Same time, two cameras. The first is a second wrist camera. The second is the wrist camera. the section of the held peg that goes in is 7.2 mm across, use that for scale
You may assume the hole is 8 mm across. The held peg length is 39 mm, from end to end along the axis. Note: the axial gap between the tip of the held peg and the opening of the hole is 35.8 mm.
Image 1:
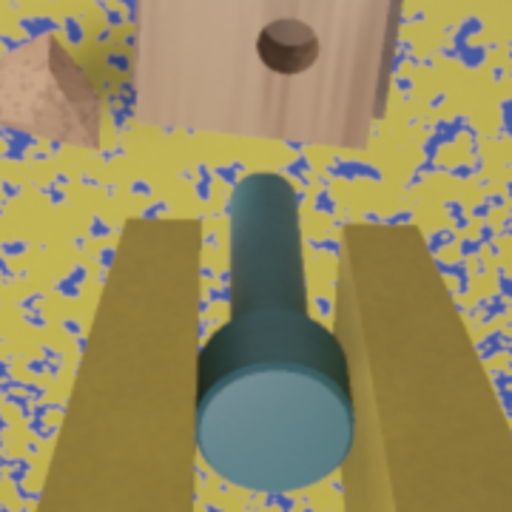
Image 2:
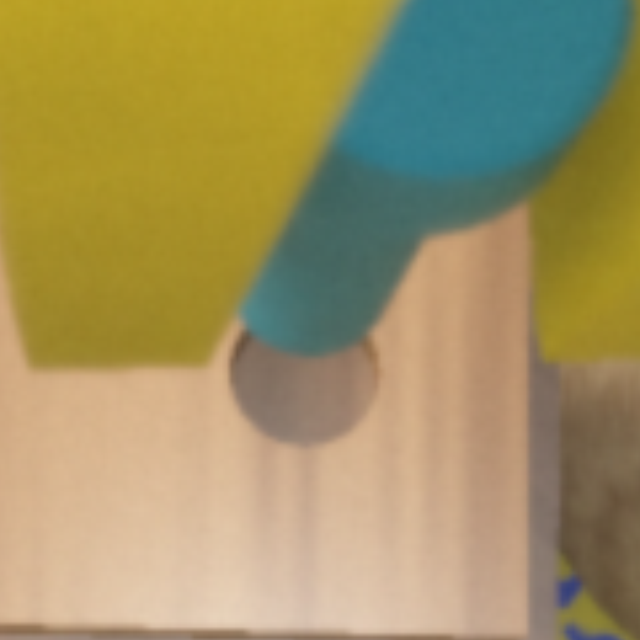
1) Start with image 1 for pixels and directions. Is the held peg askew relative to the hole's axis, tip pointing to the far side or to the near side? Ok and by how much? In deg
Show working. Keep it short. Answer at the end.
If it were straight, the held peg would be seen about 34° from end-on
It's seen about 28° from end-on
Its back end leans 34 - 28 = 6° to the near side, so its tip points to the far side
=> far side, 6°
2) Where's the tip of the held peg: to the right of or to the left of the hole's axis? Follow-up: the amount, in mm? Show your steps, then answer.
Tip at x=263, y=202, hole at x=287, y=46
Gap along the axis ≈ 35.8 mm
Pushed straight in, it lands at x=287, y=46
Its miss has a component of 0.6 px left
Scale that way ≈ 7.93 px/mm
Offset = 0.6 / 7.93 = 0.1 mm
=> left, 0.1 mm
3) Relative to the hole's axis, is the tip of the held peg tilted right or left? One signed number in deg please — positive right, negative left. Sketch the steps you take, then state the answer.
Tip at x=263, y=202
30 mm back along its center line: x=271, y=368
If it were straight, that would be at x=233, y=394
The difference has a component of 33.2 px right
At about 11.75 px/mm, that's 33.2 / 11.75 = 2.8 mm
Its back end leans asin(2.8 / 30) = 5° that way, so its tip points left
=> -5
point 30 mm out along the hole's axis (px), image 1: x=268, y=173
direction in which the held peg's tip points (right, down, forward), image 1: [0.00, -0.45, 0.89]
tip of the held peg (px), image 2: x=309, y=275
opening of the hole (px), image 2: x=304, y=372
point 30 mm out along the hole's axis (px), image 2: x=310, y=295
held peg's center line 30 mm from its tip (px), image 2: x=403, y=66
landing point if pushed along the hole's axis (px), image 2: x=303, y=370
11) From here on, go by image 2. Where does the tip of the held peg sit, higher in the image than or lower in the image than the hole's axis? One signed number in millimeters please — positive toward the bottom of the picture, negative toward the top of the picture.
-0.1
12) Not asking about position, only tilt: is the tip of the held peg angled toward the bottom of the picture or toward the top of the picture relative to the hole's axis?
down
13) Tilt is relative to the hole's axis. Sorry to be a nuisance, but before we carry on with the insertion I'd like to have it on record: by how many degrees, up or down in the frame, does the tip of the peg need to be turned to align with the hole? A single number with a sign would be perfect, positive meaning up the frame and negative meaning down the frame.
+6°
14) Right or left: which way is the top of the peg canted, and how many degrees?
Right, 6 degrees
